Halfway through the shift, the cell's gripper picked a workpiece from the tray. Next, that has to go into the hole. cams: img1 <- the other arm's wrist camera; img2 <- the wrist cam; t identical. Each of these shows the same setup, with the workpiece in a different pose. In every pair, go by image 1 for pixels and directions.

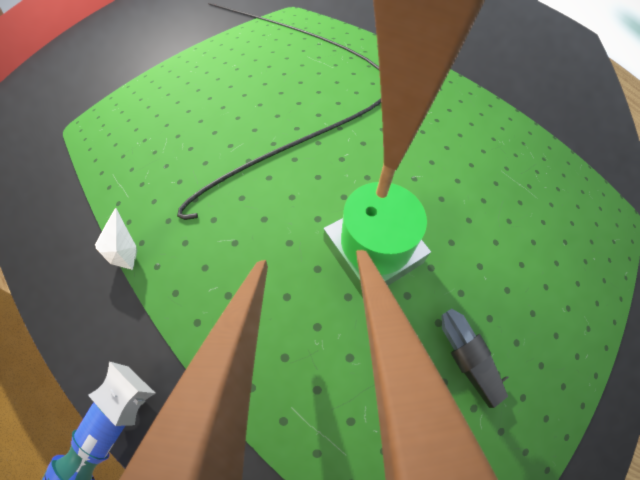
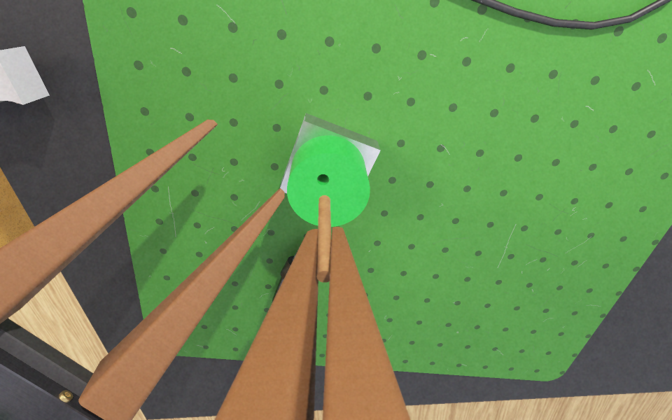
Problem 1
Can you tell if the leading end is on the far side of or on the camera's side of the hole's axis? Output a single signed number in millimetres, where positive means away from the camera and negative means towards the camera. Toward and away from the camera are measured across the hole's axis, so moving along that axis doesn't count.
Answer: -0.2
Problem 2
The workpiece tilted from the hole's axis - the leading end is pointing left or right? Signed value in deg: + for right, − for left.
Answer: -1
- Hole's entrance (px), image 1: (371, 211)

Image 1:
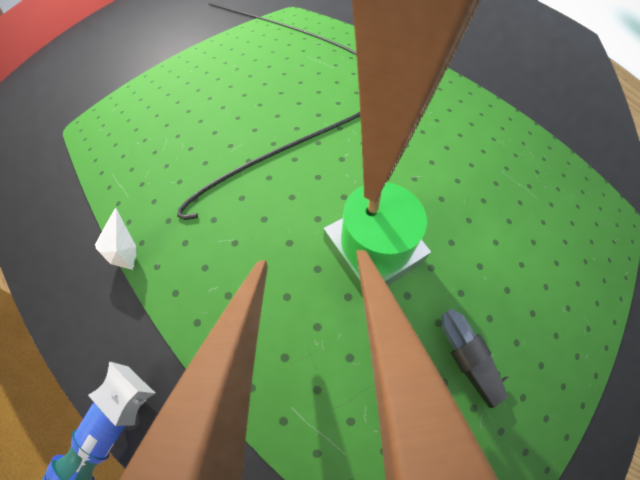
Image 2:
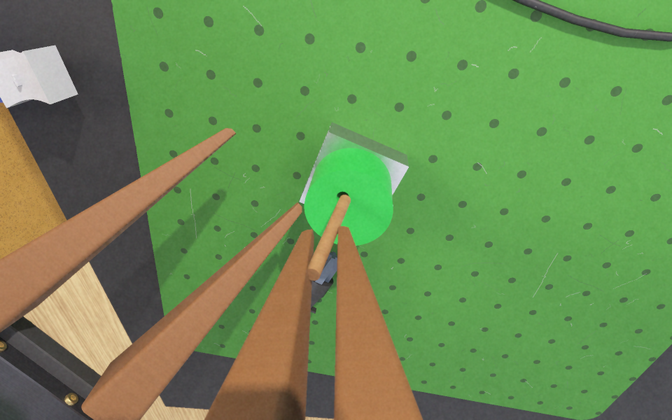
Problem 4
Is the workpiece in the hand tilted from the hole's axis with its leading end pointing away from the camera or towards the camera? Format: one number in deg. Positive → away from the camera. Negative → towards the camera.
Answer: 8
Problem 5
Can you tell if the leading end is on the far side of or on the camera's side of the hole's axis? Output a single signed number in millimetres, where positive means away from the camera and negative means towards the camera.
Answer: 1.0
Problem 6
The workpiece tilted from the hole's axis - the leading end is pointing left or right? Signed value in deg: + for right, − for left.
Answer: 3
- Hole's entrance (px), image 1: (371, 211)

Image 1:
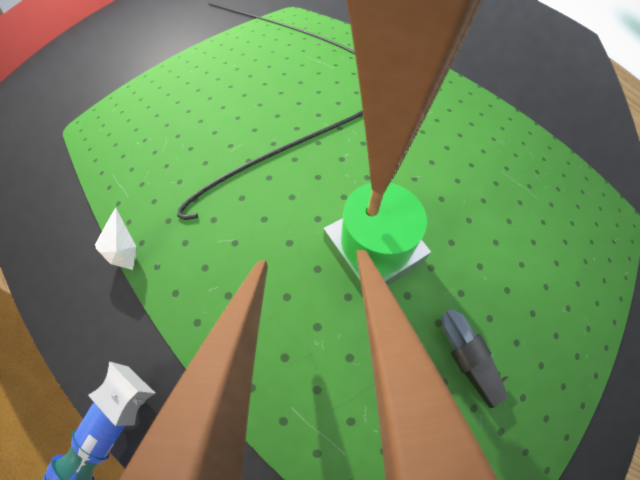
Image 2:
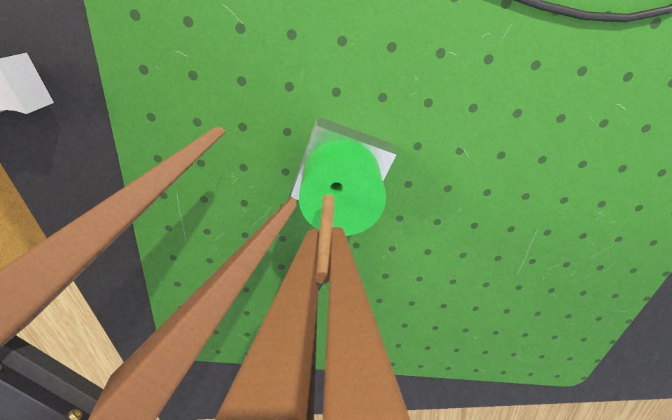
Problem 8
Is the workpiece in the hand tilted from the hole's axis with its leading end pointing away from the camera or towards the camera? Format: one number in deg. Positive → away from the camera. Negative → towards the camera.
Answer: 2
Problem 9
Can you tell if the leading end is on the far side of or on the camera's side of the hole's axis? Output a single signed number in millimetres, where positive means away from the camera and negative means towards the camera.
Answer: -4.1
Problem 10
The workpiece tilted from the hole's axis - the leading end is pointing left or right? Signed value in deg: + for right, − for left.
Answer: 0
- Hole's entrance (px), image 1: (371, 211)

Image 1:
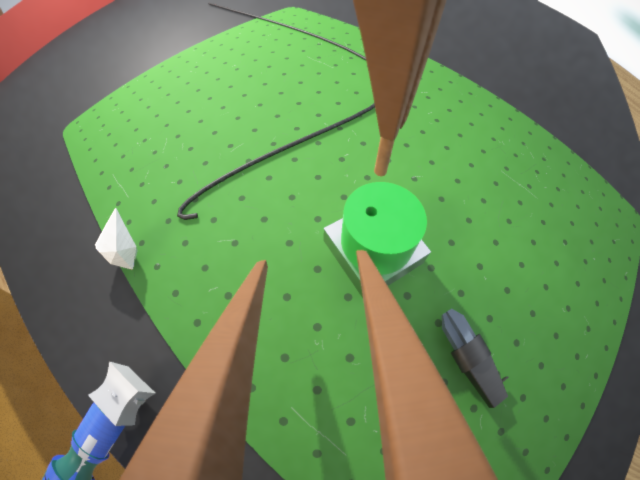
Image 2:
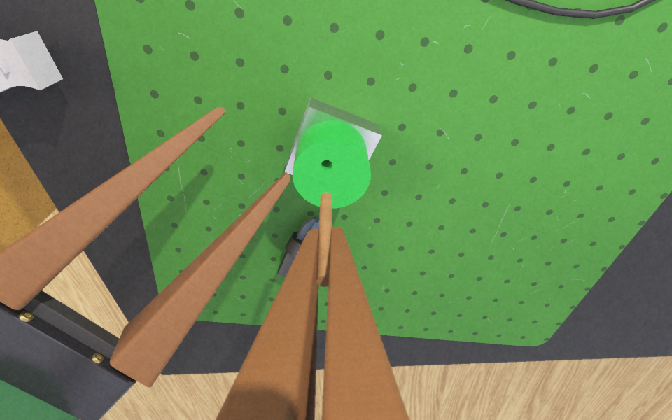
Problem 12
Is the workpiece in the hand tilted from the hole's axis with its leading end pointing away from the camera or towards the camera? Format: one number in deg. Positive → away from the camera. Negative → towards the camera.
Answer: 0
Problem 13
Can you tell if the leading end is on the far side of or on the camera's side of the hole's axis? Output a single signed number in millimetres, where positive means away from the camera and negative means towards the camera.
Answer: 0.1
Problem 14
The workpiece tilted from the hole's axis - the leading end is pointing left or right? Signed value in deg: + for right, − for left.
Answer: 0
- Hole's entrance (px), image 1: (371, 211)

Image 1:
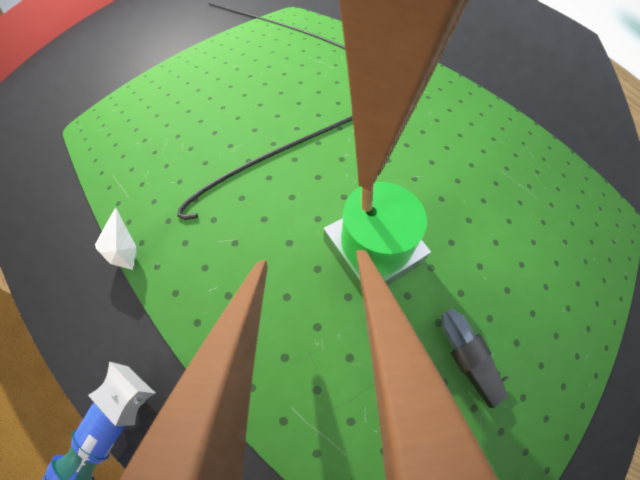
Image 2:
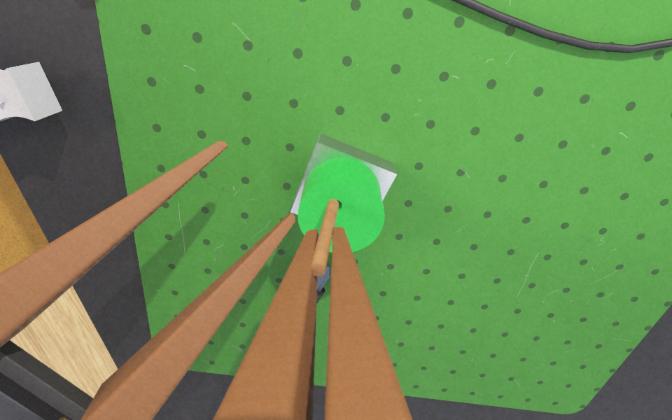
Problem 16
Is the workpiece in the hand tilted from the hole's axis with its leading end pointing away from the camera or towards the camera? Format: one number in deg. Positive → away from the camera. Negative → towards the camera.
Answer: 2
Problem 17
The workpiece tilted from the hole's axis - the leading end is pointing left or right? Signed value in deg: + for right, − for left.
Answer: 5
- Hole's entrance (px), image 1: (371, 211)

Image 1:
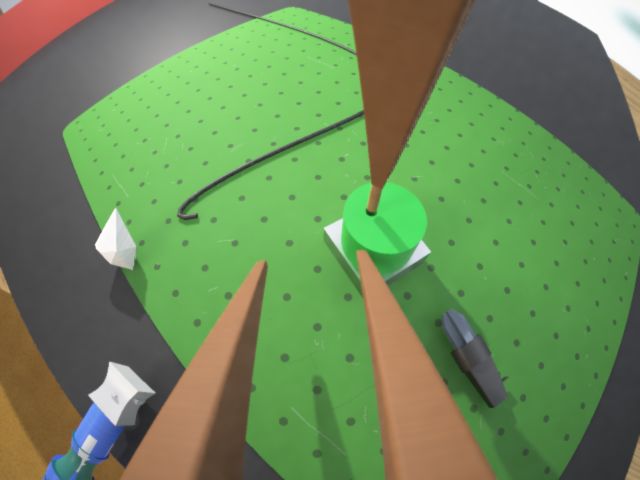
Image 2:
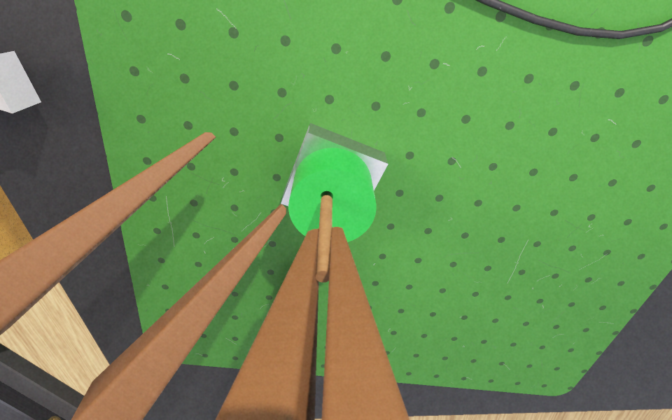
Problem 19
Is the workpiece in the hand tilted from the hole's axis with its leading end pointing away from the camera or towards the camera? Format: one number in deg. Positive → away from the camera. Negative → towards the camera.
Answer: 0
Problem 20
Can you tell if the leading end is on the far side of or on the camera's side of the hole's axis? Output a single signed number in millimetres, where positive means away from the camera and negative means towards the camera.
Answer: 0.0
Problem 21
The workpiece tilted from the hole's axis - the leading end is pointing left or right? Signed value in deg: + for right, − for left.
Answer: 0
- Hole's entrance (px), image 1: (371, 211)
